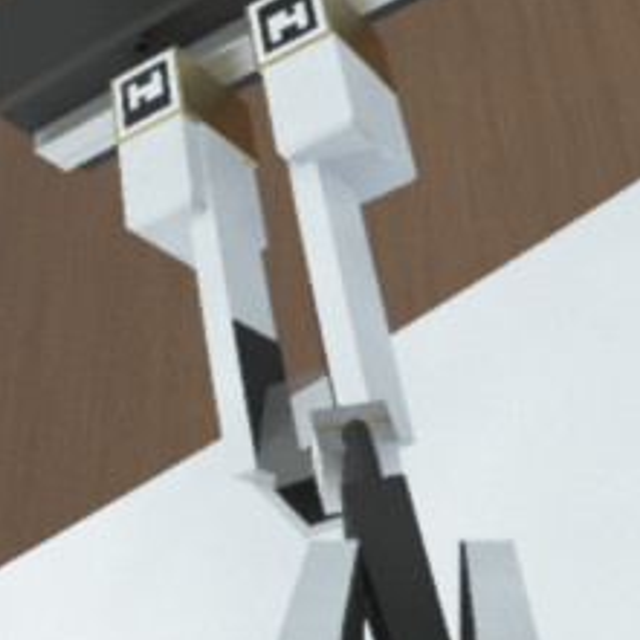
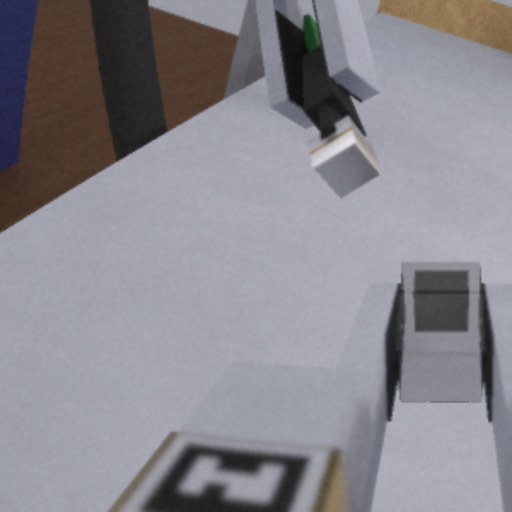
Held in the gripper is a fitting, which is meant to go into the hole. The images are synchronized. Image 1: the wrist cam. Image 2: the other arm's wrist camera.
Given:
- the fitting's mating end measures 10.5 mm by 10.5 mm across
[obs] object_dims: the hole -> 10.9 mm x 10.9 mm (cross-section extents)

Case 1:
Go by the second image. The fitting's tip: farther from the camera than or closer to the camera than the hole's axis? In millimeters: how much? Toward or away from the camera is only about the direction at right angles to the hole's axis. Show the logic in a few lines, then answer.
The second image: tip at [347, 171], hole at [441, 289]
The first image: tip at [348, 433], hole at [319, 499]
Let g be the gap along the axis, d the offset away from the second image's camera, and s the offset to the right in the second image
s ≈ -21.8 mm
In the second image it looks 23.6 mm out along the axis: 0.71 g - 0.7 d - 0.08 s = 23.6
In the first image it looks -9.5 mm out along the axis: 0.76 g + 0.48 d + 0.44 s = -9.5
Solving: g = 12.1 mm, d = -19.0 mm
Answer: closer, 19.0 mm
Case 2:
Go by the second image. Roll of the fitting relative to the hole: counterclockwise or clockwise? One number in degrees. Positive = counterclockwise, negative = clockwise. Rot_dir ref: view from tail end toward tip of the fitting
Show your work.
Across its tip, its midline runs from [327, 183] to [367, 159]
Matched to the hole, that would run from [323, 175] to [371, 168]
So it's rolled about 28° clockwise
Answer: -28
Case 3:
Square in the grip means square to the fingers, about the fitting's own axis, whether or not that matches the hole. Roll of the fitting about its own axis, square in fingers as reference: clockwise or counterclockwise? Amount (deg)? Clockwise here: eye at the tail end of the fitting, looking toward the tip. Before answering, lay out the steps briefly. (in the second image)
Across its tip, its midline runs from [327, 183] to [367, 159]
Square in the fingers, that would run from [328, 184] to [367, 158]
So it's rolled about 1° counterclockwise
Answer: counterclockwise, 1°
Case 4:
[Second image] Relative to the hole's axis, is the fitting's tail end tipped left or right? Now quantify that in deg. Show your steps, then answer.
Tip at [347, 171]
50 mm back along its center line: [321, 63]
If it were straight, that would be at [371, 63]
The difference has a component of 49.8 px left
At about 3.68 px/mm, that's 49.8 / 3.68 = 13.5 mm
Its tail end leans asin(13.5 / 50) = 16° that way, so its tip points right
Answer: left, 16°
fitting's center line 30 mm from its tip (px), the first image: [393, 580]
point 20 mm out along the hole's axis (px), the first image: [311, 597]
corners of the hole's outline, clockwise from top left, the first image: [273, 490], [330, 469], [365, 508], [309, 527]
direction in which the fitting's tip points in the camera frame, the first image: [-0.23, -0.40, 0.89]
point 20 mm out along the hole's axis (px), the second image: [442, 228]
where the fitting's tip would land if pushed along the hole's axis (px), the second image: [339, 208]
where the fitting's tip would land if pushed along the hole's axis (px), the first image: [352, 374]
